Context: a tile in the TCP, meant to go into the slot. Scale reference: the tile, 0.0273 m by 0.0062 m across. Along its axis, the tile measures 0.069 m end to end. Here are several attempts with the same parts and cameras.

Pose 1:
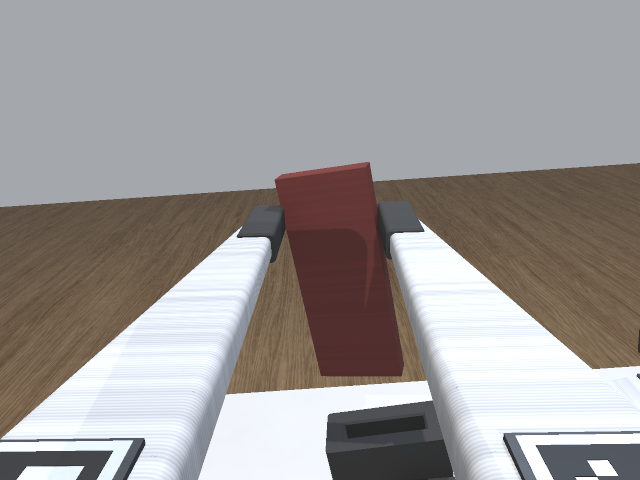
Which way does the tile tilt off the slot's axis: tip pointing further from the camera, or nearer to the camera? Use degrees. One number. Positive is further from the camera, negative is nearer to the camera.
0.0

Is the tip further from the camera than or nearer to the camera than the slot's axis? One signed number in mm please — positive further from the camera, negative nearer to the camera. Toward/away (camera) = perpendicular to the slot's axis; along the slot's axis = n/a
-0.6
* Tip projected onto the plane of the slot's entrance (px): (373, 428)

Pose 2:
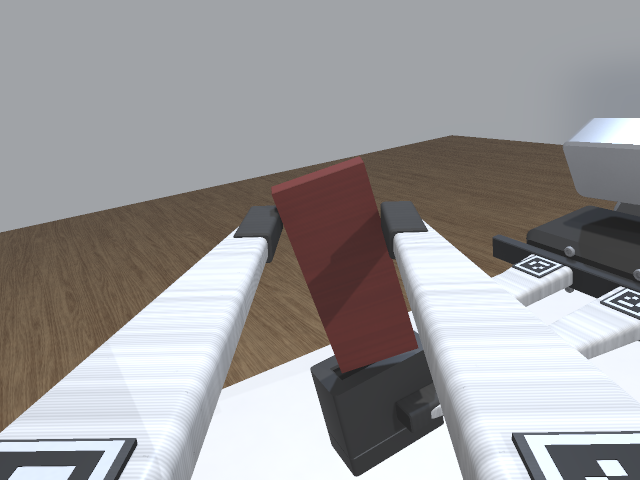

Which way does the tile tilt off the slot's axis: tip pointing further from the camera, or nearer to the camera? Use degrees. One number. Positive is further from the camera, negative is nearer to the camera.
2.5

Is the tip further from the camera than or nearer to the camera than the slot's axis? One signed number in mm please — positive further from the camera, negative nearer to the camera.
-5.9
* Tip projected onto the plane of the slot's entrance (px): (380, 365)

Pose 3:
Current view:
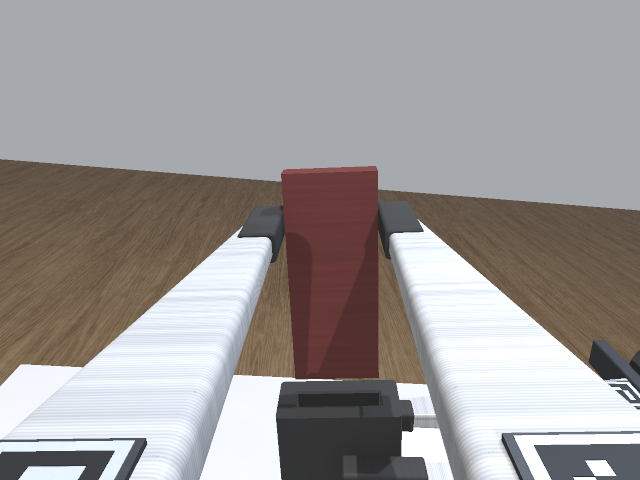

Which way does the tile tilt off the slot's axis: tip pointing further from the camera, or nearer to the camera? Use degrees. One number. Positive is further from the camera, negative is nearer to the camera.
0.0

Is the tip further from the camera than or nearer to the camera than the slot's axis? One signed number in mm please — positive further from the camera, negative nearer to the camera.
-0.1
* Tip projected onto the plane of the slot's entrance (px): (337, 398)

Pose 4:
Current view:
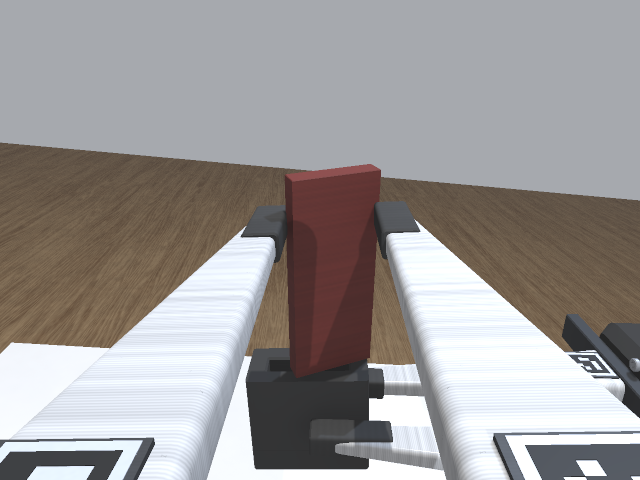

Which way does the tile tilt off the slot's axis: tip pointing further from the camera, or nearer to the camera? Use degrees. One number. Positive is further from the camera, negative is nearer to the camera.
5.3

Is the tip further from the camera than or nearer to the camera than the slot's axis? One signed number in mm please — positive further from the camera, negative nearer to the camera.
-0.5
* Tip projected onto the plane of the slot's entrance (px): (330, 363)

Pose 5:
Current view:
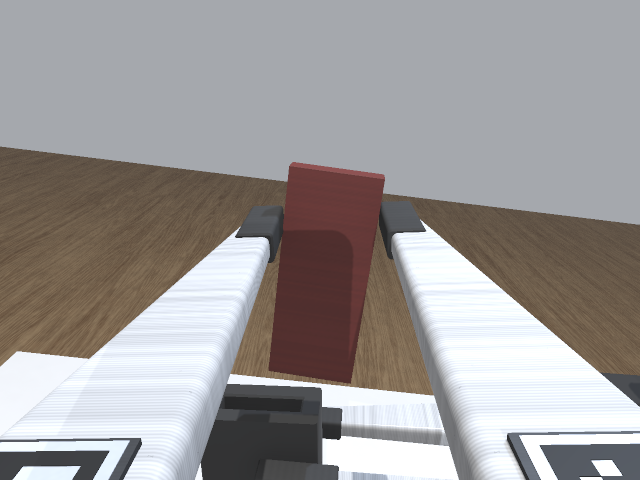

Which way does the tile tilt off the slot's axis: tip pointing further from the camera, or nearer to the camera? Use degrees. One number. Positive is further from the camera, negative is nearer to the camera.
1.3

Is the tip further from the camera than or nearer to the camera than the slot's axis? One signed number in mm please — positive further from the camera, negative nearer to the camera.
-3.9
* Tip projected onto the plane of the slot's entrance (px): (311, 406)

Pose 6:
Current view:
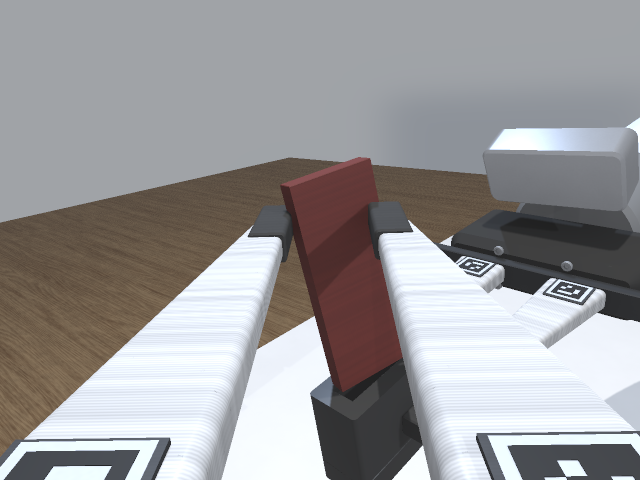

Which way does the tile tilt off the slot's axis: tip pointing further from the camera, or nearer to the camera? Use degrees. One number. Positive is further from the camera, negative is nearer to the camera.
-4.5

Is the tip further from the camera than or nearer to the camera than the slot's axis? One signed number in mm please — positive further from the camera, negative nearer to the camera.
-0.1
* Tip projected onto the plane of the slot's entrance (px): (371, 371)

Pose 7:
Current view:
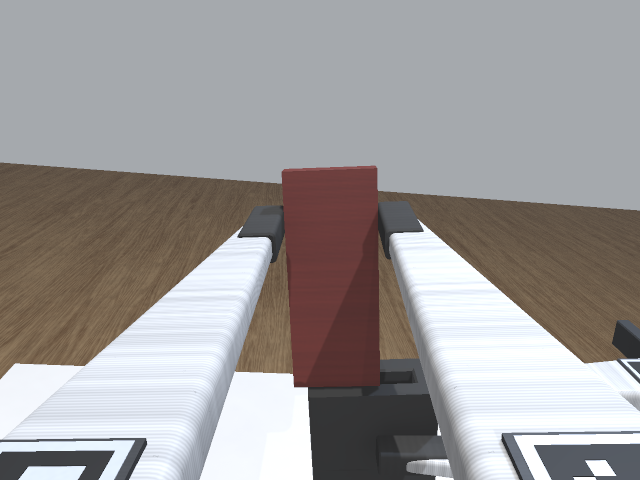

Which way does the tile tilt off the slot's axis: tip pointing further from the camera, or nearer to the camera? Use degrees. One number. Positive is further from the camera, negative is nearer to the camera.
-5.5

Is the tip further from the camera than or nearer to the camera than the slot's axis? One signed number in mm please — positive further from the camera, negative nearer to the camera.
-3.3
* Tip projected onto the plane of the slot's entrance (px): (336, 383)

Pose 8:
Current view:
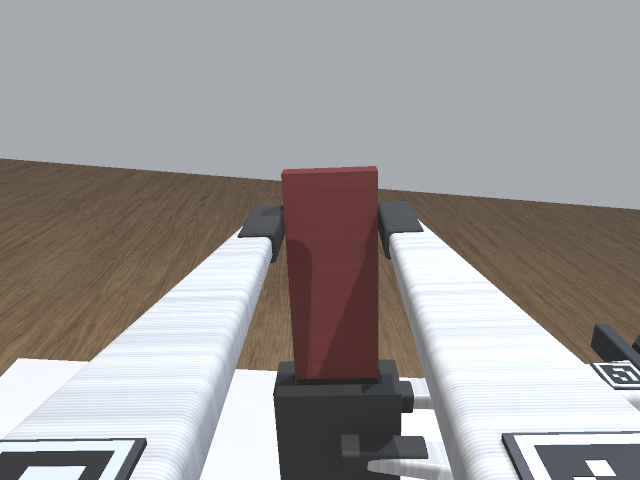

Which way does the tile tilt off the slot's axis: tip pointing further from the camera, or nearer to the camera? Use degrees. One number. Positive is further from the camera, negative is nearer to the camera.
0.0

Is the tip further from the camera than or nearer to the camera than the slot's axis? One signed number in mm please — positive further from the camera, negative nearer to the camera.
0.0
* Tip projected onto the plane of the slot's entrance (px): (337, 376)
